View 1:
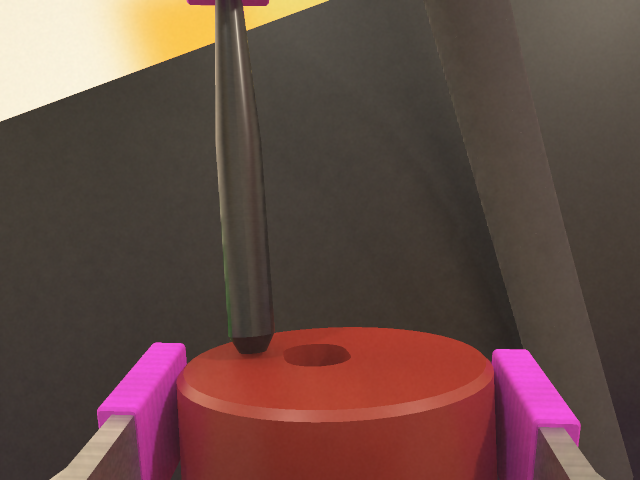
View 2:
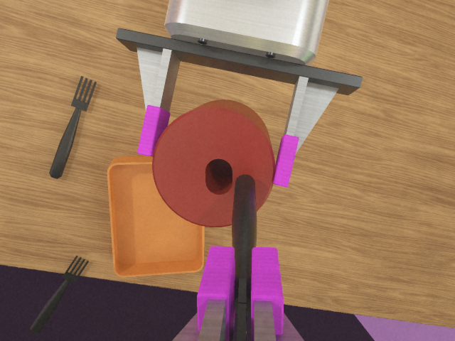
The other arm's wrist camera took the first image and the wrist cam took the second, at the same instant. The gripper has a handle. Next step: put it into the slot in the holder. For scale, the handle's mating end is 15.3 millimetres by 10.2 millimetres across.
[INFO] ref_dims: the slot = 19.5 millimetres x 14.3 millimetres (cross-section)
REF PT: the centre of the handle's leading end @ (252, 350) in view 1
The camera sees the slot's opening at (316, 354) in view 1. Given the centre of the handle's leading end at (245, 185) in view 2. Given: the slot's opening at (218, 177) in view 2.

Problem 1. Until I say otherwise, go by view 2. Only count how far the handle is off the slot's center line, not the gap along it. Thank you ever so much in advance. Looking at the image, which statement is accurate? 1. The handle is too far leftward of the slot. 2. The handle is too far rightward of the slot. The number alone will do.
2

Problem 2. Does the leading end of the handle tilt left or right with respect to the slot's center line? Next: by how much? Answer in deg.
Left, 2.2°

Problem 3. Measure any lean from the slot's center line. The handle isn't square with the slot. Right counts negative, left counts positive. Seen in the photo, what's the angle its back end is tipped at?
-2.2°

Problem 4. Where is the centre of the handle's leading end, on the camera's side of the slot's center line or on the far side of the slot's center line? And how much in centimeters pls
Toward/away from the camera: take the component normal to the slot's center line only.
Far side, 0.11 cm

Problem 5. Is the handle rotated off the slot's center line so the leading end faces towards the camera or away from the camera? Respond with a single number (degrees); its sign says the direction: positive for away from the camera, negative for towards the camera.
-4.6

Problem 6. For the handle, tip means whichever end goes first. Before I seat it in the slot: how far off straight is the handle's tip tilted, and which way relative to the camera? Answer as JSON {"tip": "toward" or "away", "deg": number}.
{"tip": "toward", "deg": 4.6}
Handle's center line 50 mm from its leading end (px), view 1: (237, 130)
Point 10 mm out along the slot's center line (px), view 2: (217, 182)
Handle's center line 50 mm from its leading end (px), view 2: (244, 231)
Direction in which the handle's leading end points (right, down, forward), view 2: [0.06, -0.32, 0.94]
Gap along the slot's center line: 0.09 cm
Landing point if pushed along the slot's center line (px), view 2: (245, 185)
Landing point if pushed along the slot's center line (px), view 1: (253, 354)

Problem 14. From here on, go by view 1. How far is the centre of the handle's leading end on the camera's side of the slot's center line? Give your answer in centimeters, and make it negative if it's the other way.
-0.33
